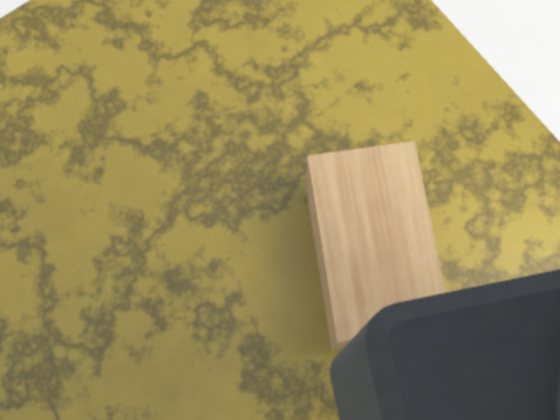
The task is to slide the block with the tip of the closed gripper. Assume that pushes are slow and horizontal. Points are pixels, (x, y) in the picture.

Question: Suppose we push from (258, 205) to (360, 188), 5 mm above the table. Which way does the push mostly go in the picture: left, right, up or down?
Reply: right

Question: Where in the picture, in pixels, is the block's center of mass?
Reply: (371, 248)

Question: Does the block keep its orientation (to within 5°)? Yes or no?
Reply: No
